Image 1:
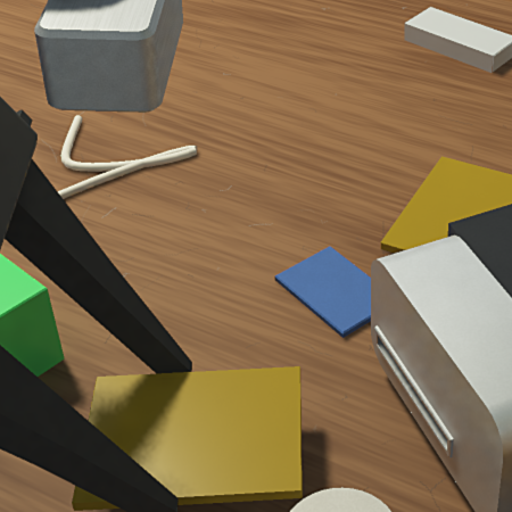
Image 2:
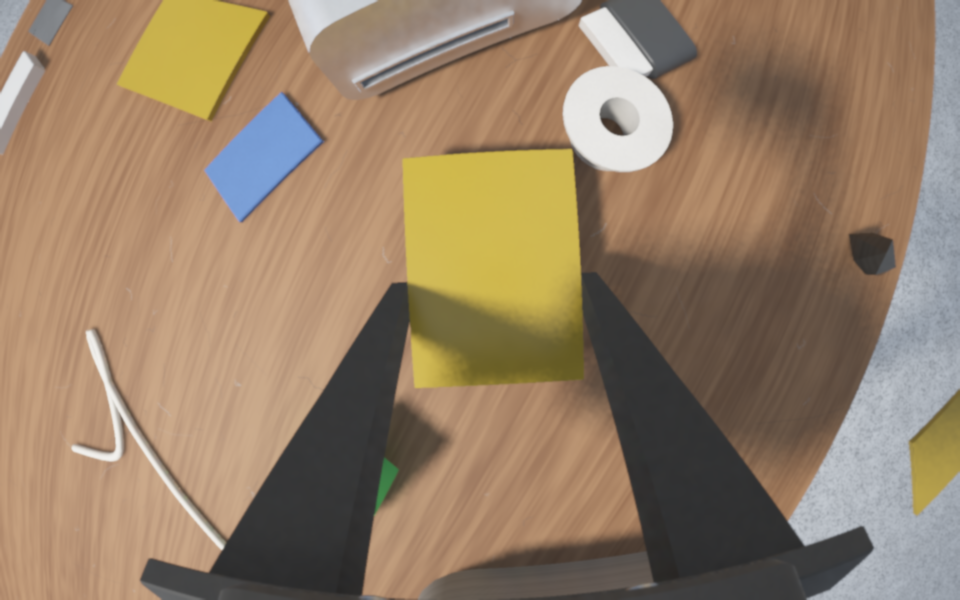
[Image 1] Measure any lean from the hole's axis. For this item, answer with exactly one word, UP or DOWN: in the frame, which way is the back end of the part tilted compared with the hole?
UP

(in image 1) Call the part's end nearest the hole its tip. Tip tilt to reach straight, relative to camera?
14° away from the camera.
